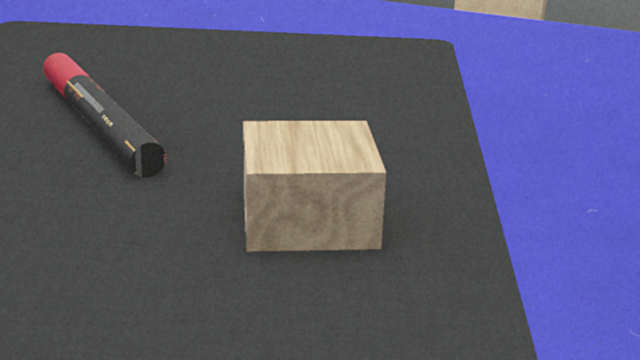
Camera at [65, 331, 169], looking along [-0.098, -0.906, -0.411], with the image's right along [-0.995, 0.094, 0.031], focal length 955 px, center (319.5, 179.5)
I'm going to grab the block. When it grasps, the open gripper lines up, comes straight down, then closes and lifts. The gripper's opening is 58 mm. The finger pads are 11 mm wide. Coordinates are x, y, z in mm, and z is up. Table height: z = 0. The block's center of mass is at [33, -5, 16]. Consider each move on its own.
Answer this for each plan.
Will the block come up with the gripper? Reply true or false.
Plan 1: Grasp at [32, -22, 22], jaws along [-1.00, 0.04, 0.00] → true
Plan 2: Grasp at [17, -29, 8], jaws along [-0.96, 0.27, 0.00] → false
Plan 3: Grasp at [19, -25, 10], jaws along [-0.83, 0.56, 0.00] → false
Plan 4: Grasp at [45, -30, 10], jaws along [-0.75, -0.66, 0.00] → false
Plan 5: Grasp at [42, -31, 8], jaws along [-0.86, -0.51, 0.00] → false
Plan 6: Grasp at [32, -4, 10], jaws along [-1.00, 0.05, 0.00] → true
